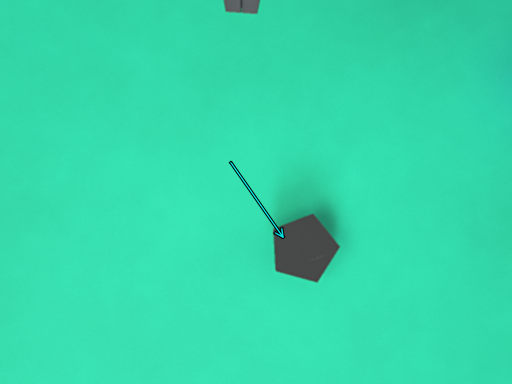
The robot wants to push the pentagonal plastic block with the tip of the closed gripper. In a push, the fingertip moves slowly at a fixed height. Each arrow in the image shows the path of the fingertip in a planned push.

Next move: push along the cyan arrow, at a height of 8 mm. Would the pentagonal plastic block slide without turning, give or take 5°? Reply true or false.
false
